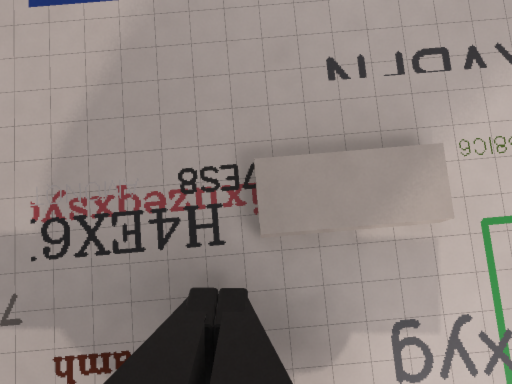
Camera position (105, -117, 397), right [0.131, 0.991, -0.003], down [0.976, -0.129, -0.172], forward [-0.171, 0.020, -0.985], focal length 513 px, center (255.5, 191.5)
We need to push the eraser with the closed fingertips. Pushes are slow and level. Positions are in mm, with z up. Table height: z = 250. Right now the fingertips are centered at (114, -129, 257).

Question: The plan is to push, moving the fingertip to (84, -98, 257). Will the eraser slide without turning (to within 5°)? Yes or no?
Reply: No
